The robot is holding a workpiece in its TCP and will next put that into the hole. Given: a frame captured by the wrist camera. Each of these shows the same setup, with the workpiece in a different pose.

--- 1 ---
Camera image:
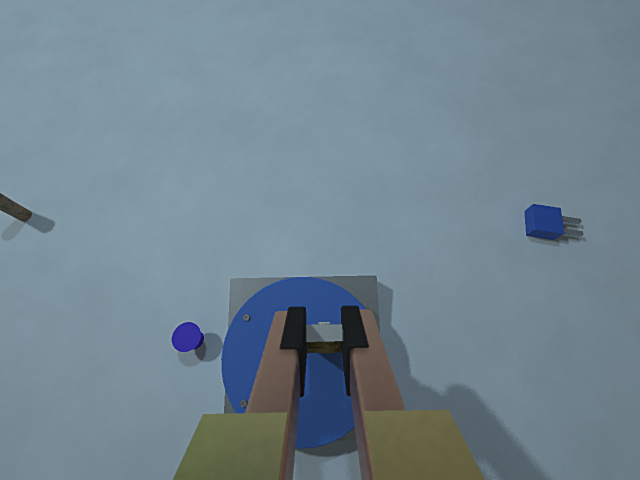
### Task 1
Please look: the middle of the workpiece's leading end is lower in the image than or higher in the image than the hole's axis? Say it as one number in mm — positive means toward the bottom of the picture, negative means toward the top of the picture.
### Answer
-5.6
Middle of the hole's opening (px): [322, 341]
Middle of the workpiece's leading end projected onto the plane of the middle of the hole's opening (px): [321, 330]
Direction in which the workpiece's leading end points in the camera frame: [-0.08, 0.24, 0.97]

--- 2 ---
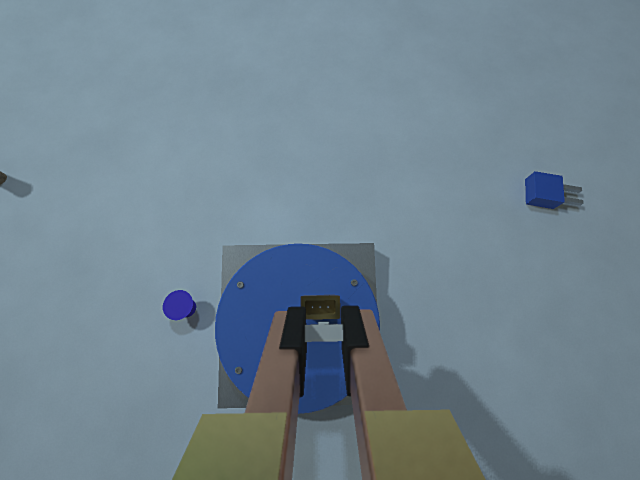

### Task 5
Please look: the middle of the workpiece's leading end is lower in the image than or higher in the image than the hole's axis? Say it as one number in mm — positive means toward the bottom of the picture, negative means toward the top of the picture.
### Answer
12.1
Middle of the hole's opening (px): [320, 307]
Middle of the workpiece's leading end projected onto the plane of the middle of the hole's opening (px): [323, 331]
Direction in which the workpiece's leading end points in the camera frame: [0.01, 0.24, 0.97]

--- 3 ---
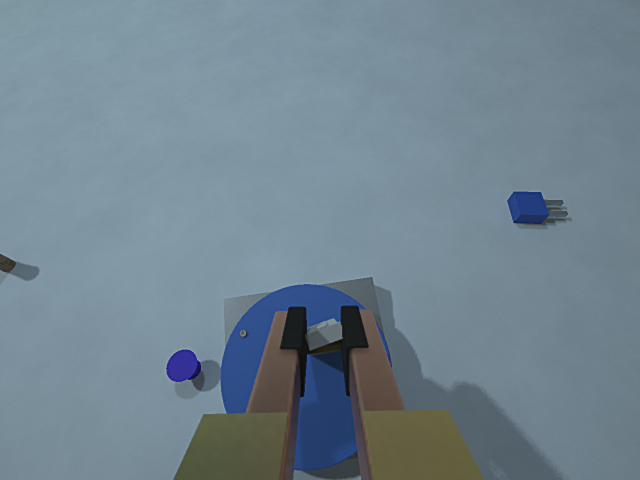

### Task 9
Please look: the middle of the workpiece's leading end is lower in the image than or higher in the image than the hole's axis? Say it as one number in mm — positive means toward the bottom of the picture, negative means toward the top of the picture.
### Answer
-4.9
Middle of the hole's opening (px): [324, 339]
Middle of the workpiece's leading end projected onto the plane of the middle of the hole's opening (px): [322, 329]
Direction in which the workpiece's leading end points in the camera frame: [-0.05, 0.13, 0.99]

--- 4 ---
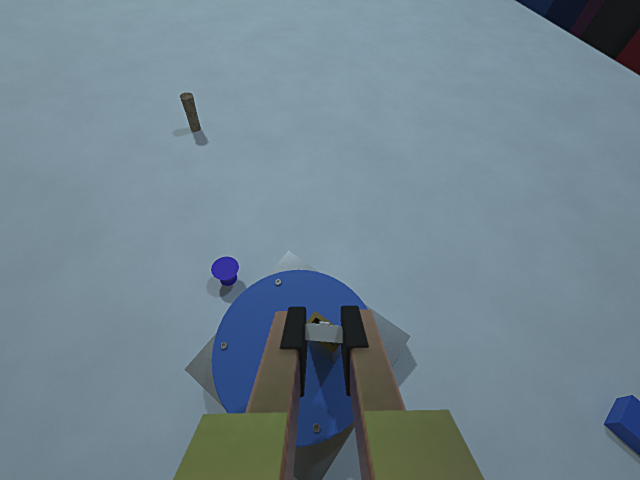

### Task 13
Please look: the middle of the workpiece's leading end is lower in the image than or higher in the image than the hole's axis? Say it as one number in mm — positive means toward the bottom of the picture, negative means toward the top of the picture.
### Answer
-0.1
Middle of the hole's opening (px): [323, 331]
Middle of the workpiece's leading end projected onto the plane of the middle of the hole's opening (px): [323, 331]
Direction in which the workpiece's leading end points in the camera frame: [0.01, 0.24, 0.97]

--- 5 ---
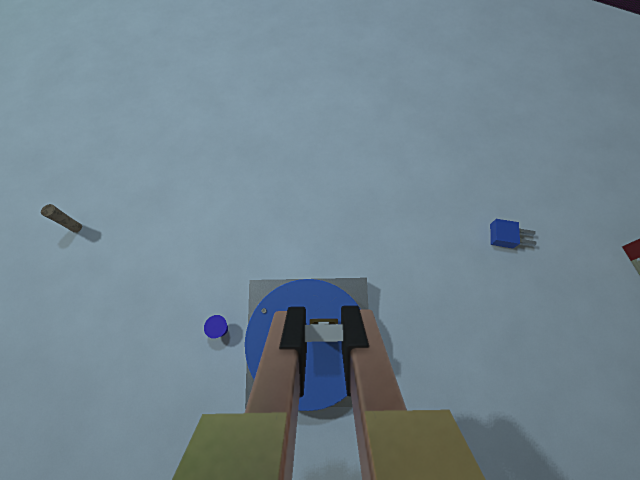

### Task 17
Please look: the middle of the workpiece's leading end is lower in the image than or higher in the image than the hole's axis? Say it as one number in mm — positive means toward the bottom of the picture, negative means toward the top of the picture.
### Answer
0.0
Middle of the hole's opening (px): [323, 327]
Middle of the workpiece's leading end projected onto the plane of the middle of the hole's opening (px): [323, 327]
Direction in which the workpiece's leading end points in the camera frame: [0.01, 0.24, 0.97]

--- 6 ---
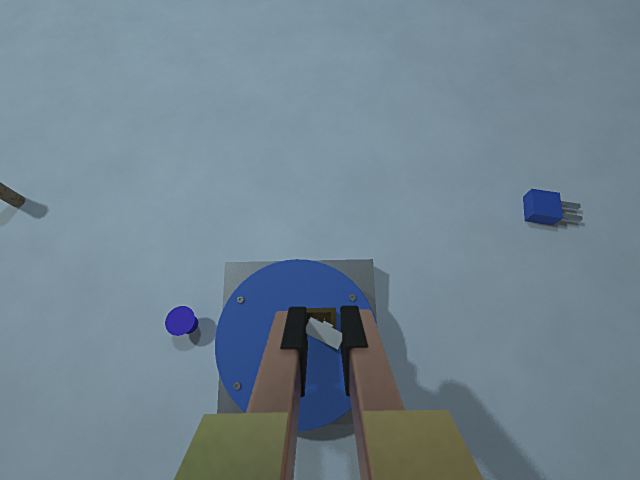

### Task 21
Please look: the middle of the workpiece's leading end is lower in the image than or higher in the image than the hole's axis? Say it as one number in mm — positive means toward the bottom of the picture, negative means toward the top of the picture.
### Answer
5.8
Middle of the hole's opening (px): [316, 319]
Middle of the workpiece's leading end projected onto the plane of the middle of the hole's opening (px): [324, 330]
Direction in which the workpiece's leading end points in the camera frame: [0.01, 0.24, 0.97]

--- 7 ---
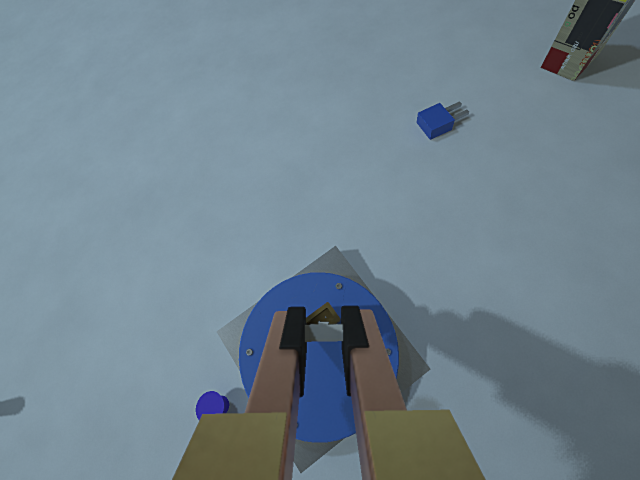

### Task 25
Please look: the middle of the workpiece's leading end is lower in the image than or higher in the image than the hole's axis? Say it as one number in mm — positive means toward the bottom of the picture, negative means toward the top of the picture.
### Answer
5.0
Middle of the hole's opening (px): [319, 321]
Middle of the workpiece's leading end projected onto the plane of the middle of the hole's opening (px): [324, 330]
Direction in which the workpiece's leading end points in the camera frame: [0.01, 0.24, 0.97]

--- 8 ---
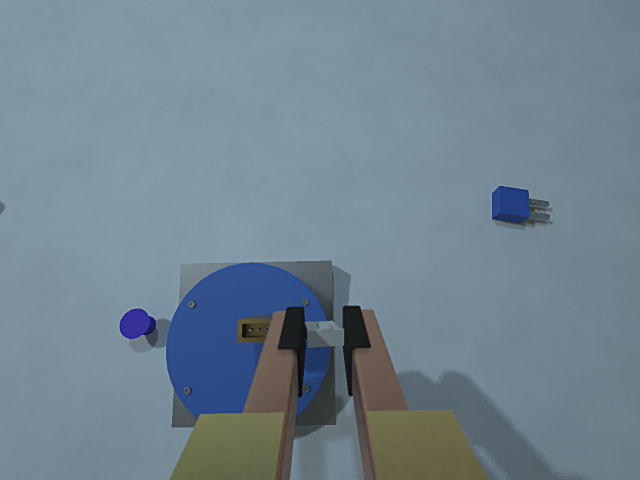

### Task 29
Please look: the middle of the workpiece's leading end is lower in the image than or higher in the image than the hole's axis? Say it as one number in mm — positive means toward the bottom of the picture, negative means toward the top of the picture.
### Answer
-1.6
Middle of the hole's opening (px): [257, 330]
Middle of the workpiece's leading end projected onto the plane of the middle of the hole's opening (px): [318, 327]
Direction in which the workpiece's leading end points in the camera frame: [-0.16, 0.05, 0.99]
